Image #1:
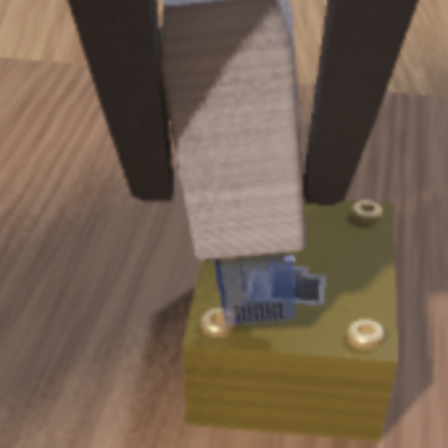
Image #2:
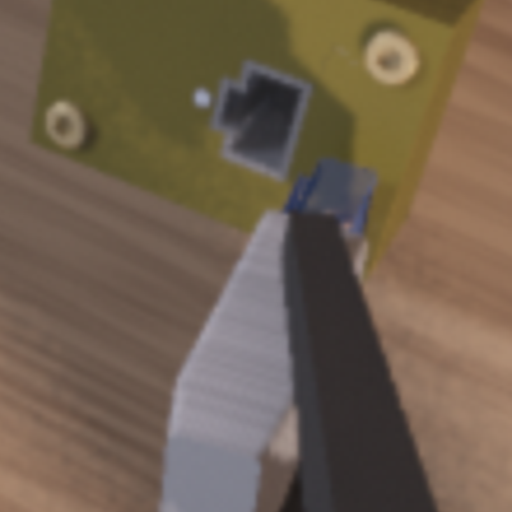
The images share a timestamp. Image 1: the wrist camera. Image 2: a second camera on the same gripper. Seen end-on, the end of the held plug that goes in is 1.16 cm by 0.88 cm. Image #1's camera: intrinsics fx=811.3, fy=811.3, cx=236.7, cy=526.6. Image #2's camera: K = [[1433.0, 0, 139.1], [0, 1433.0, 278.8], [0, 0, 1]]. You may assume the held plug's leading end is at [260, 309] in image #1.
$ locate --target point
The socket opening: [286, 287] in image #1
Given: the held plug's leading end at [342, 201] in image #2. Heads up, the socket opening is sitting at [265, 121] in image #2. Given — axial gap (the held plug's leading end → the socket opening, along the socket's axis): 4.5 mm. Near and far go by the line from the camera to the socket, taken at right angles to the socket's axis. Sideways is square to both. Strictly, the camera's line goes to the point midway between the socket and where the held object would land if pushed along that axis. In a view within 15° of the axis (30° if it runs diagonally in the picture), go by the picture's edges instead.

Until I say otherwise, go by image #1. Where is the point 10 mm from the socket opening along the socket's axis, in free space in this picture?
[290, 237]

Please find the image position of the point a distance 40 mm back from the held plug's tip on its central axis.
[229, 63]

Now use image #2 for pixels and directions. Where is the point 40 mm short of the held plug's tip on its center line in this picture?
[239, 425]

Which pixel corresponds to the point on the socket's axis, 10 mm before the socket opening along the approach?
[234, 153]

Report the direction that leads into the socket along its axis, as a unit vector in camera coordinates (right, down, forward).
[0.43, -0.47, 0.78]

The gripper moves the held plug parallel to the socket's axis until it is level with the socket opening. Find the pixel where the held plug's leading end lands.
[354, 186]

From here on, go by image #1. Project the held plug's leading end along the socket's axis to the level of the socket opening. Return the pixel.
[259, 331]

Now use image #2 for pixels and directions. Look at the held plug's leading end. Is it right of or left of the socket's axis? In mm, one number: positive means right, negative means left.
13.5

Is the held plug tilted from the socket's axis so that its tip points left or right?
Left

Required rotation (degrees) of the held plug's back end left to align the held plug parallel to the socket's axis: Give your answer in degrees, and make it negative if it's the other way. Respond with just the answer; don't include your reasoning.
8

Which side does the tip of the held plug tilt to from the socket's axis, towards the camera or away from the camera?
Towards

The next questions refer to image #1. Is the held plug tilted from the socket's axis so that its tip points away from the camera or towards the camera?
Away
